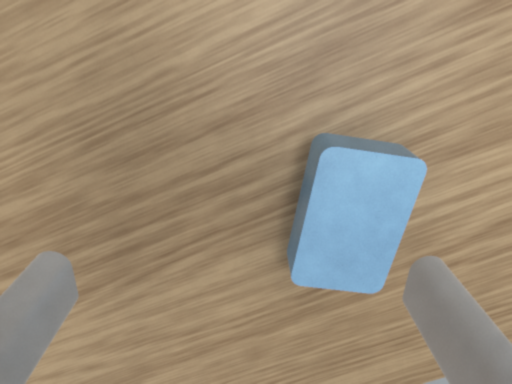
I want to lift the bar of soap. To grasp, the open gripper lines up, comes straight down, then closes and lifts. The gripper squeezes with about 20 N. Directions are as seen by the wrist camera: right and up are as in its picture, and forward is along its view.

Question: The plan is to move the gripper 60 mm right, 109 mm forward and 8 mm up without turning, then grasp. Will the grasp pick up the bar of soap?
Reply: Yes

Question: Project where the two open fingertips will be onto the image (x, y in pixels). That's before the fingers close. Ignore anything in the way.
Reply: (267, 220) and (429, 222)

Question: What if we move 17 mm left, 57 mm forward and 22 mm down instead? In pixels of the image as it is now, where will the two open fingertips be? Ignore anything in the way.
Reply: (102, 294) and (317, 296)

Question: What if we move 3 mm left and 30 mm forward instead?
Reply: (108, 258) and (364, 261)
